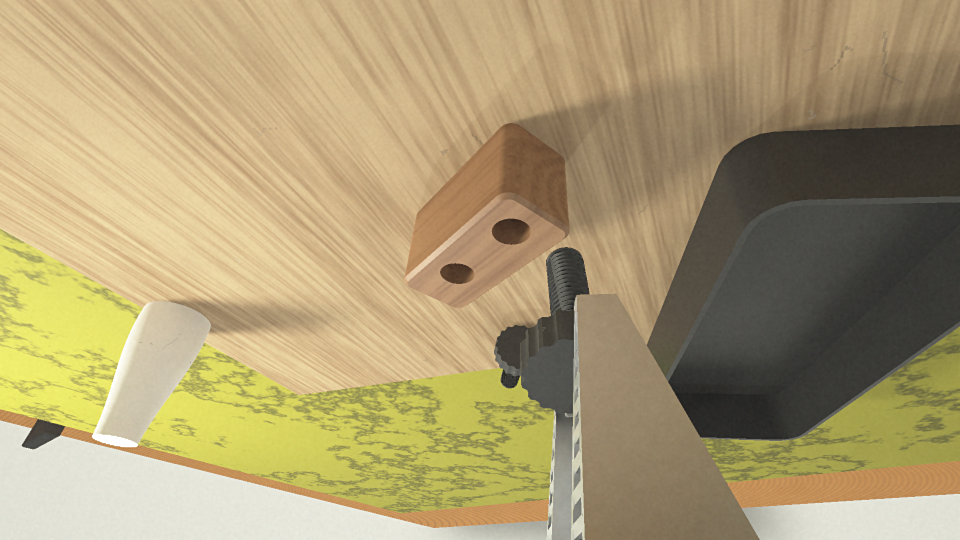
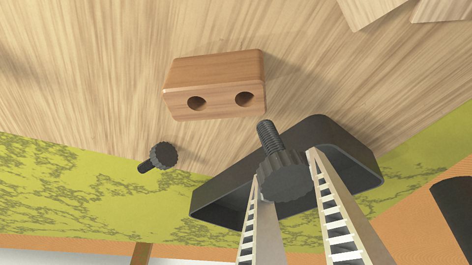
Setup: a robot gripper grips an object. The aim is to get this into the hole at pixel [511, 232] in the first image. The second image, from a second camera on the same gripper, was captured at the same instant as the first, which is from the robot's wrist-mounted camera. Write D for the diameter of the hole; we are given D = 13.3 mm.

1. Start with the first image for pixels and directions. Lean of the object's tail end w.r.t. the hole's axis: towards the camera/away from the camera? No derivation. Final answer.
towards

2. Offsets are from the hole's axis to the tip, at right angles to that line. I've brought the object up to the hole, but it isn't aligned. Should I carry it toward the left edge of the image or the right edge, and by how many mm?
The left edge, 17 mm

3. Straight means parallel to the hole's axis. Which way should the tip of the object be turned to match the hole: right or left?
Right

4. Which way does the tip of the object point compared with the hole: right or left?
Left
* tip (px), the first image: (564, 261)
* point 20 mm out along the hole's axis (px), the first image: (509, 279)
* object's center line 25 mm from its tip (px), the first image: (571, 314)
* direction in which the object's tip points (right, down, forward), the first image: [0.07, -0.62, 0.78]
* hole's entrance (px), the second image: (245, 99)
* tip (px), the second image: (264, 126)
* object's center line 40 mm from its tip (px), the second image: (284, 172)
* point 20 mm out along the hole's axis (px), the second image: (244, 122)
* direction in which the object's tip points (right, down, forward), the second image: [-0.15, -0.62, 0.77]
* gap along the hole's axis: 12 mm
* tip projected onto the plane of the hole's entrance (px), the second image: (264, 112)
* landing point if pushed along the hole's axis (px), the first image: (563, 232)

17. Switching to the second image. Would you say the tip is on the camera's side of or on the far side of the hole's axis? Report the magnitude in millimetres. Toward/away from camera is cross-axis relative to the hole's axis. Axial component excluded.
far side, 12 mm
